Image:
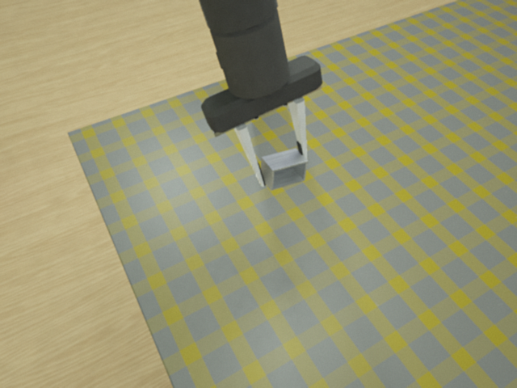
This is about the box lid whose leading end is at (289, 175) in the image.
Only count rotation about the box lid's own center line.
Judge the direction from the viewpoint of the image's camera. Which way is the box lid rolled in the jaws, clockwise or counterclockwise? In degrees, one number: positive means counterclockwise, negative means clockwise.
-17
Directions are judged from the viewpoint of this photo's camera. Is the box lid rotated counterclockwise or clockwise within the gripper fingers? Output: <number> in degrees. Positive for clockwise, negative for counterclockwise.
17
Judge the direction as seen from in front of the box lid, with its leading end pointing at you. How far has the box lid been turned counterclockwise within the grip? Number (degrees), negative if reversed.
-17
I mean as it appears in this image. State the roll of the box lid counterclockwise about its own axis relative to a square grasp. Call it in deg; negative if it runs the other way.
-17
